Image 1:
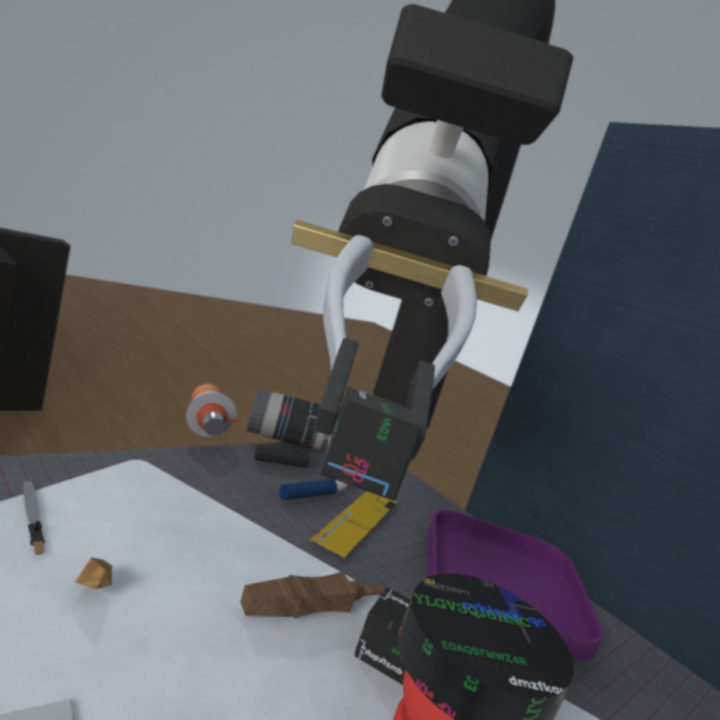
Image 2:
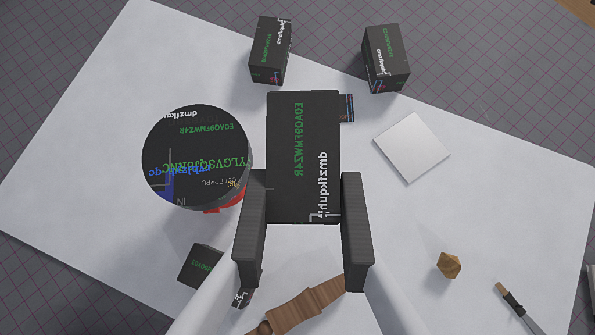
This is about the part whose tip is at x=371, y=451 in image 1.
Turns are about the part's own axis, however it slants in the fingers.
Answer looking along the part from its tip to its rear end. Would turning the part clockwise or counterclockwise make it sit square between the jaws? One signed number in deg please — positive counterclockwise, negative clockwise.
4.0
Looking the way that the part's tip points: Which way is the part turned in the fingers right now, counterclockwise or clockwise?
Counterclockwise
